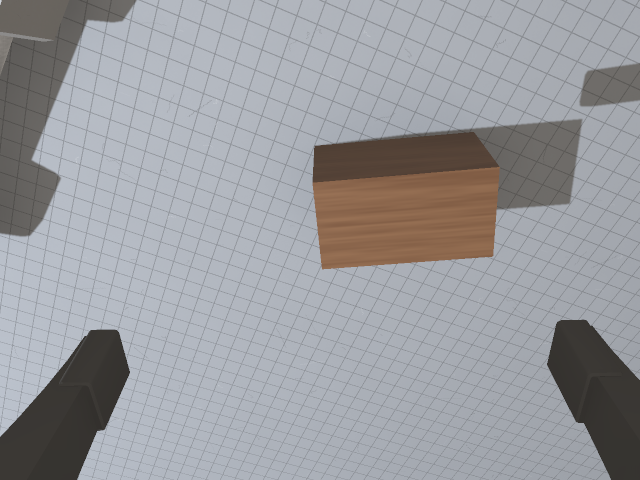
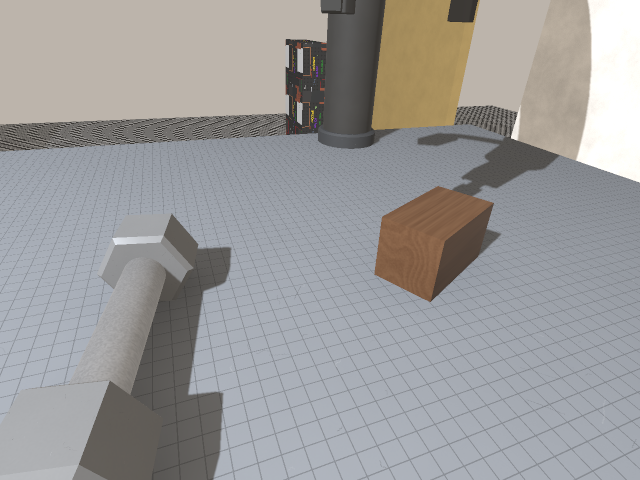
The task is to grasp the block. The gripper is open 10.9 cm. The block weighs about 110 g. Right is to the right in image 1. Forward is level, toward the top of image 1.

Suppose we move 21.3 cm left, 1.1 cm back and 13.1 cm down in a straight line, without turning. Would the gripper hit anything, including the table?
No
